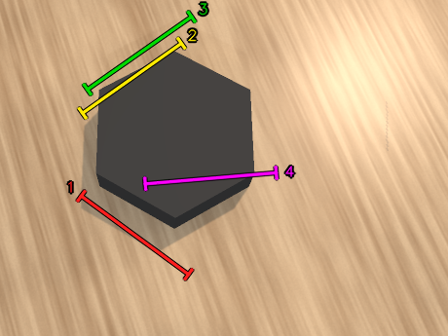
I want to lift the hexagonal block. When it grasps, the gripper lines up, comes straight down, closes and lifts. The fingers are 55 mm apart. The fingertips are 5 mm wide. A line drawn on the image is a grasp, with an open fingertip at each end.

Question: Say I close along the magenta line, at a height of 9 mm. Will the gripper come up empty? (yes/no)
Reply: yes
